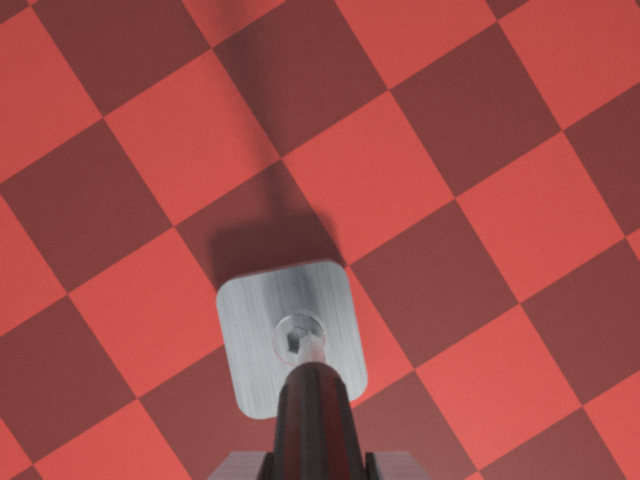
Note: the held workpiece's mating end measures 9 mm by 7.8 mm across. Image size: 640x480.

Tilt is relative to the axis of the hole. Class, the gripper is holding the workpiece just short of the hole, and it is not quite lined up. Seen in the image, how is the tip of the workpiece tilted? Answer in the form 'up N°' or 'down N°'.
up 3.2°

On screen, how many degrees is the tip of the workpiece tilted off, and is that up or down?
3.2°, up

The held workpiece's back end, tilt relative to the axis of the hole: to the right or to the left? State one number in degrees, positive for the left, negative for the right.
-1.1

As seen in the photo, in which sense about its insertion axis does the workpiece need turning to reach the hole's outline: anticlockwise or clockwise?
anticlockwise

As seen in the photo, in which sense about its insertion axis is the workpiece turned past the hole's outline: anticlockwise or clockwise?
clockwise

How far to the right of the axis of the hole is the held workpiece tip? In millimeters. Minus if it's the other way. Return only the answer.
4.3

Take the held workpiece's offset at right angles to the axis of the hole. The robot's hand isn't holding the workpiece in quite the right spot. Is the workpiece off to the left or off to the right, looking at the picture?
It's off to the right.

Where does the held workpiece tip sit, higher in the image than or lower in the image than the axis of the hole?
lower

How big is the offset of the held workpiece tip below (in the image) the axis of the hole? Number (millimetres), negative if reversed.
0.8

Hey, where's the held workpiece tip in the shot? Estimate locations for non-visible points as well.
(310, 345)

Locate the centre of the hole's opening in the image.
(298, 340)

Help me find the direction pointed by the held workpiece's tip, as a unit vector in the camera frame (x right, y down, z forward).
[-0.04, -0.11, 0.99]

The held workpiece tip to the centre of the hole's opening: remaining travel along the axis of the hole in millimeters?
Can't tell exactly when looking along the axis: about 0 to 11 mm. A look from the side would help.

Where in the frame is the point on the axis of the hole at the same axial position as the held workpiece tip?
(298, 343)

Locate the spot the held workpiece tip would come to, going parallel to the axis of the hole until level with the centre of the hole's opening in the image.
(310, 342)

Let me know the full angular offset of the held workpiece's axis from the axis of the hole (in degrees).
3.4°
